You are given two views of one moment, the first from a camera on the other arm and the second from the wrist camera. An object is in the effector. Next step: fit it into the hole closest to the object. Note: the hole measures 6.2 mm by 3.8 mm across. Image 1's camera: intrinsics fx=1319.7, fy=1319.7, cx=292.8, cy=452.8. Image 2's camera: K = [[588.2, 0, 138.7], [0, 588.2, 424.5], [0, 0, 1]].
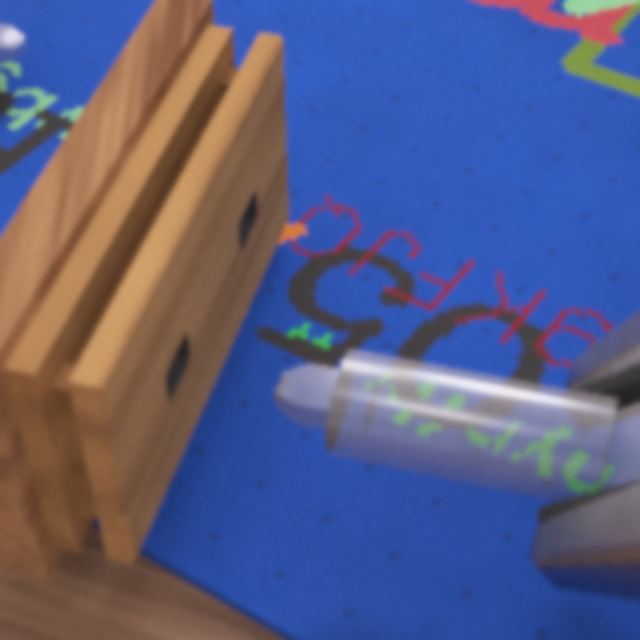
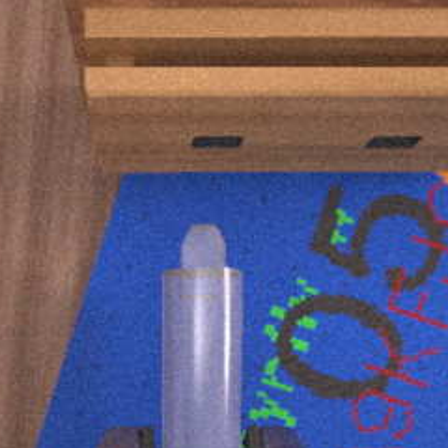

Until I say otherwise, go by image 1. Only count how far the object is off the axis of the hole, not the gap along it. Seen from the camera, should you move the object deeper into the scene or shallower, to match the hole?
Deeper
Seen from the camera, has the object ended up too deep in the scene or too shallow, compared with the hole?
Too shallow
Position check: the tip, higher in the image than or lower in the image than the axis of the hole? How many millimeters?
0.2 mm lower
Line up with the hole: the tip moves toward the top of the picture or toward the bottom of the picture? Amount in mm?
0.2 mm up
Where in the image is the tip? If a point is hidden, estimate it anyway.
(280, 389)
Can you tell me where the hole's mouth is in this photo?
(178, 366)
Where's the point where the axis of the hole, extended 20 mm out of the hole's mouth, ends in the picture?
(380, 406)
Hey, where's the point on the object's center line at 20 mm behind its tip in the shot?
(494, 431)
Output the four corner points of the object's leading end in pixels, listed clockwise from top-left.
(284, 370), (285, 383), (275, 407), (274, 394)
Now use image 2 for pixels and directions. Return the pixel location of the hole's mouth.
(217, 142)
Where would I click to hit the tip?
(203, 226)
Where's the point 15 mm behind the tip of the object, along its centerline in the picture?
(202, 347)
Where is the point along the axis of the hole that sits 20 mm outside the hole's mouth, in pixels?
(215, 302)
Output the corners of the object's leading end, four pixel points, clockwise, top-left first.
(191, 225), (216, 225), (214, 228), (190, 228)
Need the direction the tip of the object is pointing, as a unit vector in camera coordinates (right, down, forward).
[0.00, -1.00, -0.09]
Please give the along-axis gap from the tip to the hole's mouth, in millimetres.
10.9
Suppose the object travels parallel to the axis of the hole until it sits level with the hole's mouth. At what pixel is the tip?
(203, 136)
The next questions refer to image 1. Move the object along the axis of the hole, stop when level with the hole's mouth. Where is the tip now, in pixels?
(169, 367)
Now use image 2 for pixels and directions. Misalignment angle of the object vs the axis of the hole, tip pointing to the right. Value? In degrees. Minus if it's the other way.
-0.1
